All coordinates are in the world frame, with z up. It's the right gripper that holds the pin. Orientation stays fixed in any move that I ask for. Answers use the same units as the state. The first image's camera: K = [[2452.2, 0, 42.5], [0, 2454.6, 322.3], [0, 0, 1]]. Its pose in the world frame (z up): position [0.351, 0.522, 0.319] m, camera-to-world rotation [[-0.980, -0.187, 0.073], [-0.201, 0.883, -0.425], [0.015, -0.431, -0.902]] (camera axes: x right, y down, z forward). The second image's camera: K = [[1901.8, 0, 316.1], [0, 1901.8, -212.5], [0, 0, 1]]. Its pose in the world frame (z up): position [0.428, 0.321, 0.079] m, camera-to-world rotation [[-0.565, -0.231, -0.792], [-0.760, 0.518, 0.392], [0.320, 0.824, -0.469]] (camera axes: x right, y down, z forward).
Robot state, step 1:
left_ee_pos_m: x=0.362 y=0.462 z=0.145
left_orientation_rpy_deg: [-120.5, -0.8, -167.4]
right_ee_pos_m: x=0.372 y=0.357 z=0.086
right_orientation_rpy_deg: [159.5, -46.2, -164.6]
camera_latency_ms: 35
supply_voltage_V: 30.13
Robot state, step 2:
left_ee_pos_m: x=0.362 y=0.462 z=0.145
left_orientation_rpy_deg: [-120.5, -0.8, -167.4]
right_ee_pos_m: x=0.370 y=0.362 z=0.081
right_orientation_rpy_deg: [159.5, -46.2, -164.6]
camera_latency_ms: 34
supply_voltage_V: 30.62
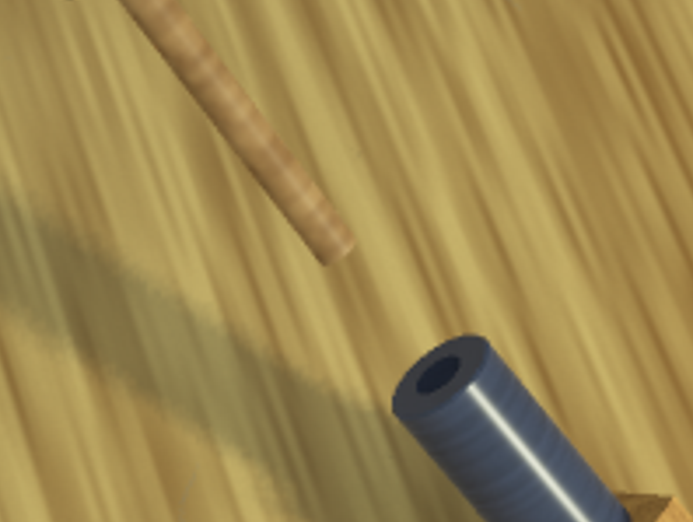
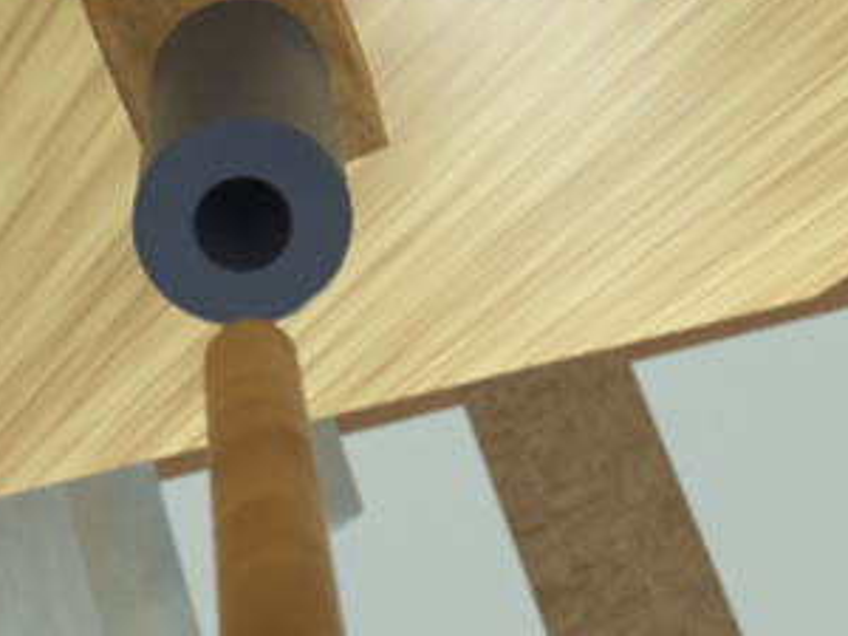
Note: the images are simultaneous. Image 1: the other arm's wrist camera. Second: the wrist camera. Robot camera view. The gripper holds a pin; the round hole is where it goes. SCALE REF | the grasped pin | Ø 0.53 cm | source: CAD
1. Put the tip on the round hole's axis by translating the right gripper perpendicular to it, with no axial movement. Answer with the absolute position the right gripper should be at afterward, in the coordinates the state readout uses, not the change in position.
x=0.370 y=0.362 z=0.081

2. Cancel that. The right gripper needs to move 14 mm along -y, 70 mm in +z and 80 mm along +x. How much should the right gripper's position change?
x=0.080 y=-0.014 z=0.070

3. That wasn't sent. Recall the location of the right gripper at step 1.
x=0.372 y=0.357 z=0.086
